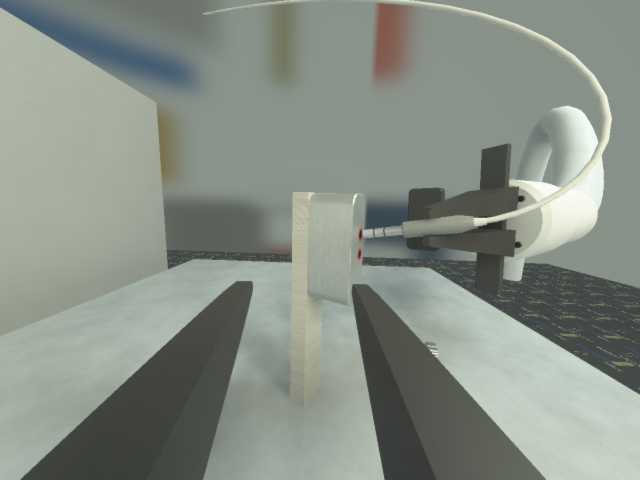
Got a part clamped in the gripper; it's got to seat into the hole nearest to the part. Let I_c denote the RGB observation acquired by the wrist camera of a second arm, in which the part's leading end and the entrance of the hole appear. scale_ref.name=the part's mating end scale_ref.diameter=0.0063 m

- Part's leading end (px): (362, 234)
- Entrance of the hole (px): (360, 234)
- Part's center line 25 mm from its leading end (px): (396, 230)
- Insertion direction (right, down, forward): [-0.88, -0.10, 0.47]
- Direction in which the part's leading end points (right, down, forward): [-0.84, 0.09, 0.54]
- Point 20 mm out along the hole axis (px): (387, 236)
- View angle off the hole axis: 72°
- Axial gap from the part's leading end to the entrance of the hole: 1.7 mm
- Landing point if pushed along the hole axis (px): (360, 234)
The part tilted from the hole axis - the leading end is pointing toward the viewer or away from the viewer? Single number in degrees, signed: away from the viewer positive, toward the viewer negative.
5
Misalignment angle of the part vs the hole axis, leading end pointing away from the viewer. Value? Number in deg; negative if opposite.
5
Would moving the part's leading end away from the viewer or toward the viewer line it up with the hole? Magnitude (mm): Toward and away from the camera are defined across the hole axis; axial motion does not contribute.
Can't tell exactly from this view: probably between 8.0 mm toward and 2.0 mm away. I'd look again from closer, or from another side.
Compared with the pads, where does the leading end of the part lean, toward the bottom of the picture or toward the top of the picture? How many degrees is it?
7° down
